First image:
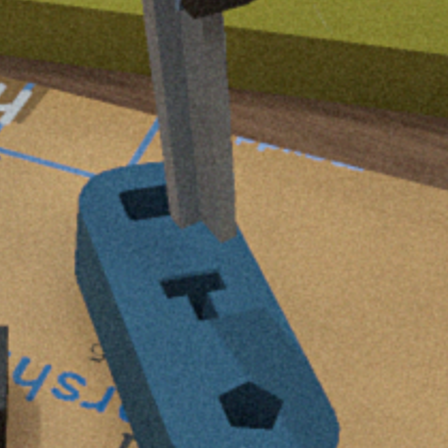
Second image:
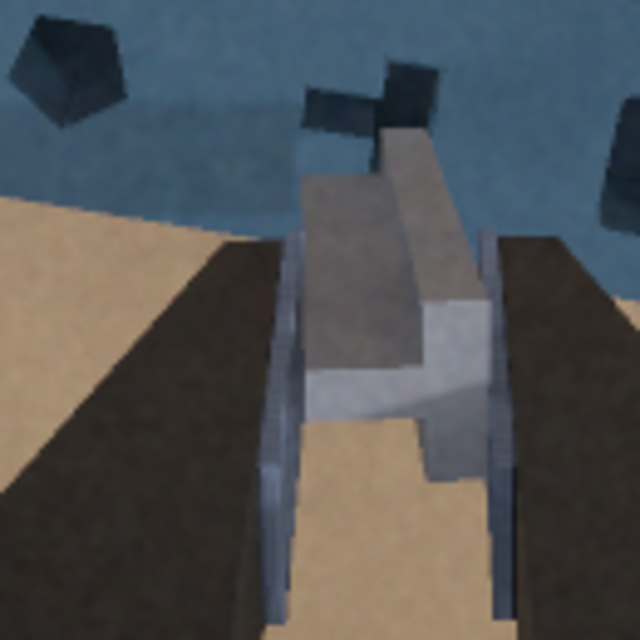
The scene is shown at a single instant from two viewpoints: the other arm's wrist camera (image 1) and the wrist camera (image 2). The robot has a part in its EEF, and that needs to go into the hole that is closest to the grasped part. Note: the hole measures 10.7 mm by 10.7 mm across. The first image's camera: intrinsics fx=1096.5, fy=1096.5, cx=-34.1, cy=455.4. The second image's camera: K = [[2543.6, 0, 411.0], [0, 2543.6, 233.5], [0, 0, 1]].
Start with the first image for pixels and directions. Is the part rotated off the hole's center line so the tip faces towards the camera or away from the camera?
Away
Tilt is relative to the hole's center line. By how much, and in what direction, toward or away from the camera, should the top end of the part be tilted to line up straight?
5° away from the camera
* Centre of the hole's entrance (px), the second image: [365, 120]
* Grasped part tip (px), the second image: [364, 191]
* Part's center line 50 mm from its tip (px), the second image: [386, 328]
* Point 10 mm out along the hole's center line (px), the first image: [207, 252]
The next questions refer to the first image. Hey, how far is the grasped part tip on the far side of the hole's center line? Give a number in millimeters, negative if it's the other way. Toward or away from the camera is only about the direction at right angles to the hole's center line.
0.2
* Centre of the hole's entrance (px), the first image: [199, 295]
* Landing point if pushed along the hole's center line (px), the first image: [199, 295]
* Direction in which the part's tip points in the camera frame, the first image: [0.25, 0.56, 0.79]
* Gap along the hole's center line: 16.4 mm
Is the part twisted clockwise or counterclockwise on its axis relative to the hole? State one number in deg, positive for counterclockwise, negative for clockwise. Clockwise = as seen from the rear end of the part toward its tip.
11
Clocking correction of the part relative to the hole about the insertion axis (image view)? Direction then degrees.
CW 11 deg
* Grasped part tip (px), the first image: [213, 221]
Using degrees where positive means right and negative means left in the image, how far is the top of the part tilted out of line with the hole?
-11°
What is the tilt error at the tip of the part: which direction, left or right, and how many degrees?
Right, 11°
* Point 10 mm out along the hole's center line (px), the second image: [363, 162]
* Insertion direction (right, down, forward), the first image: [0.03, 0.60, 0.80]
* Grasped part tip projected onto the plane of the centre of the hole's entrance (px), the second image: [367, 120]
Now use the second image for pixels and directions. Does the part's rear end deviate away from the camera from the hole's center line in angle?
No
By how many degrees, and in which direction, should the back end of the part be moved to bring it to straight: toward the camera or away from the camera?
12°, away from the camera
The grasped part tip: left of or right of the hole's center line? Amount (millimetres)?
Right, 0.2 mm
